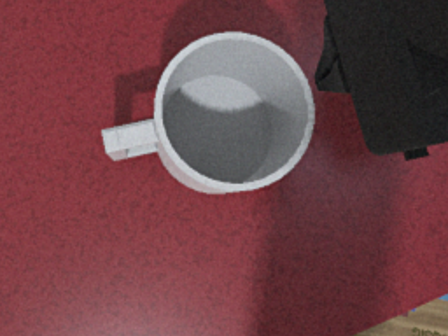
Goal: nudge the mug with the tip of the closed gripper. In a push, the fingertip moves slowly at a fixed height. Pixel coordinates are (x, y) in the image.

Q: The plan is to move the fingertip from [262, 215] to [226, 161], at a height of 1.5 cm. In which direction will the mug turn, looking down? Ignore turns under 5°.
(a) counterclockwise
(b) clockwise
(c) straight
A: c
